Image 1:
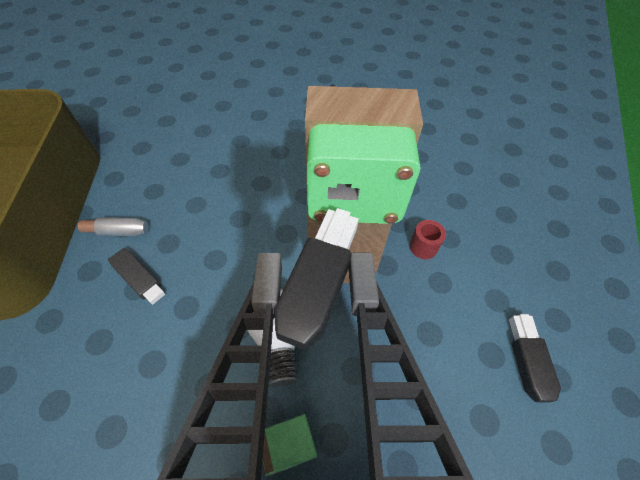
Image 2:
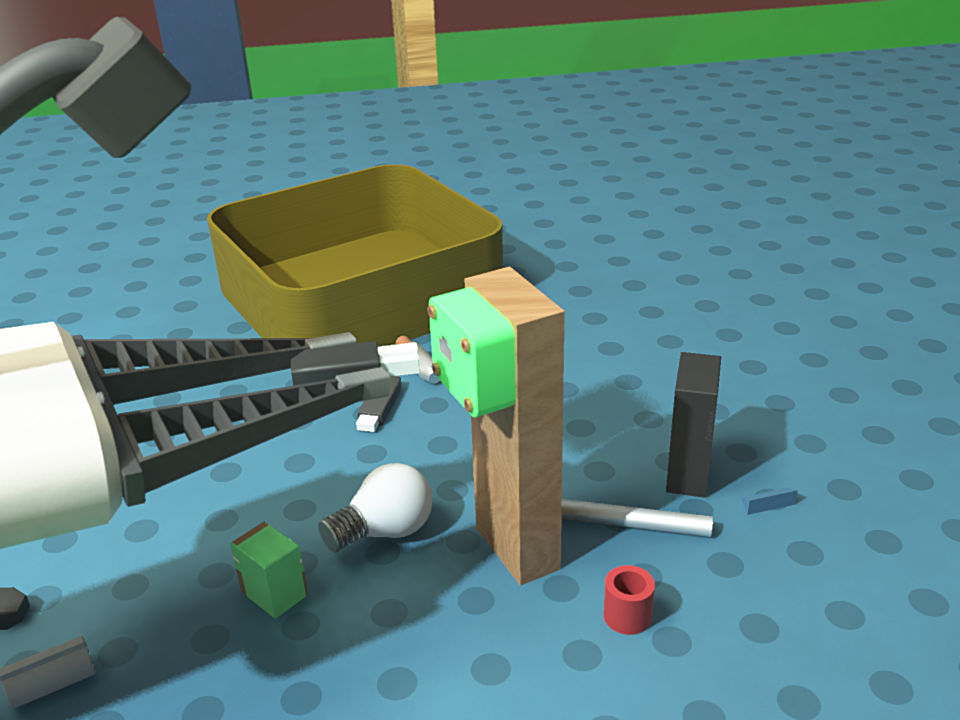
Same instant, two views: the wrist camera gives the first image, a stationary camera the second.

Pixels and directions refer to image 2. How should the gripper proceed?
Tilt the held part's back end 9.9 degrees down in the image and 15.9 degrees towards the camera, pivoting on its tip. Then slide it straight in.
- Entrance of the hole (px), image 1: (343, 193)
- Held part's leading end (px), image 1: (343, 218)
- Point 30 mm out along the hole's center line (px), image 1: (343, 260)
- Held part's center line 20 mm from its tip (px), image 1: (324, 262)
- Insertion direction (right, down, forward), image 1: [0.04, -0.84, 0.54]
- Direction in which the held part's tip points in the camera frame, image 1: [0.35, -0.79, 0.50]
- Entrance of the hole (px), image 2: (445, 349)
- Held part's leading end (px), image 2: (417, 358)
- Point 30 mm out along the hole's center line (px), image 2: (375, 370)
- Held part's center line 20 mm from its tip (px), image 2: (367, 363)
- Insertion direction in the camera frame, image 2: [0.89, -0.27, 0.37]
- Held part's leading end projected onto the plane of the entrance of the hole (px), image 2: (445, 349)
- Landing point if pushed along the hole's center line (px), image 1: (343, 193)
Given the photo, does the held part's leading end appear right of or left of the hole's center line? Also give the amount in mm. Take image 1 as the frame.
Left, 0.1 mm
